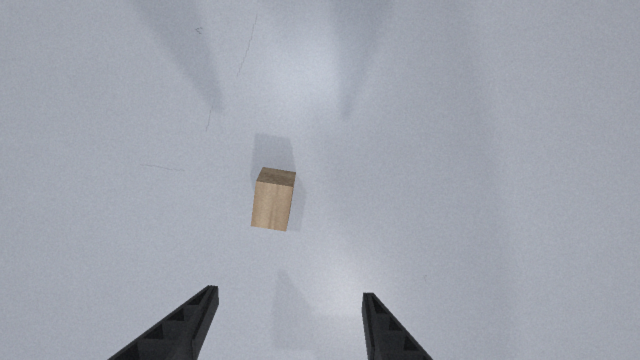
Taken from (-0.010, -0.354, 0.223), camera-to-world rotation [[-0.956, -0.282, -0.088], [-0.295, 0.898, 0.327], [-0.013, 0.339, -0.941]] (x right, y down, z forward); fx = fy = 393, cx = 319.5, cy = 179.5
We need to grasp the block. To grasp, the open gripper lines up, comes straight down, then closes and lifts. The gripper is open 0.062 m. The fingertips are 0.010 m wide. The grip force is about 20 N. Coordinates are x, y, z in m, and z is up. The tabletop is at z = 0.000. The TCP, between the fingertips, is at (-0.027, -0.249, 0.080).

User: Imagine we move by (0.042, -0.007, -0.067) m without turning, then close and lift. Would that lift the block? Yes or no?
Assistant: No

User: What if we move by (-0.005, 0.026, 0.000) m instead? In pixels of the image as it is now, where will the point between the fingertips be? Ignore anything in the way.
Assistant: (285, 347)

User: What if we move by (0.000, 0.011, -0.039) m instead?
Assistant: (290, 270)

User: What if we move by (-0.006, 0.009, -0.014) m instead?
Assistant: (300, 299)
